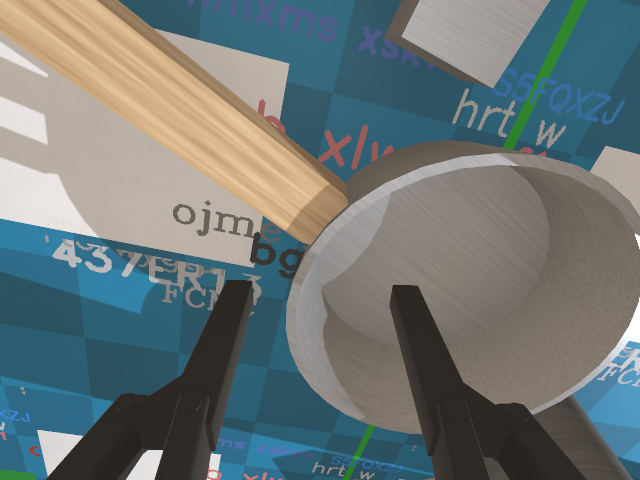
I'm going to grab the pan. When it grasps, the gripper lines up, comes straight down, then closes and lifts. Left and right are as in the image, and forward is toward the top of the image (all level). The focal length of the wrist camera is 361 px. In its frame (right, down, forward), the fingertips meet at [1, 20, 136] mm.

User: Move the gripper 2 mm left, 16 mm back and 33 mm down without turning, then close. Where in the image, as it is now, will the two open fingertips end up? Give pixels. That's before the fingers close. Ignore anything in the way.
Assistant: [263, 276] and [372, 279]

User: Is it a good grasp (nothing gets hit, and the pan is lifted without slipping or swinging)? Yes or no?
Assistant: No

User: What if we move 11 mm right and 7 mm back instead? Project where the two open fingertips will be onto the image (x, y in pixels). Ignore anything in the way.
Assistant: [282, 307] and [416, 311]

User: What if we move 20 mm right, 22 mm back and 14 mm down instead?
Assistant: [307, 312] and [425, 316]

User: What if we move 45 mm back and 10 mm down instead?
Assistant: [265, 356] and [377, 359]

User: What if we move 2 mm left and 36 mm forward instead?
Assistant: [237, 202] and [396, 207]

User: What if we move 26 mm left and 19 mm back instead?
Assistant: [193, 330] and [322, 334]

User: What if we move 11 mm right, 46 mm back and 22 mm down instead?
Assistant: [292, 339] and [397, 342]

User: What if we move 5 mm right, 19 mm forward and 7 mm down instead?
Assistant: [265, 239] and [406, 244]
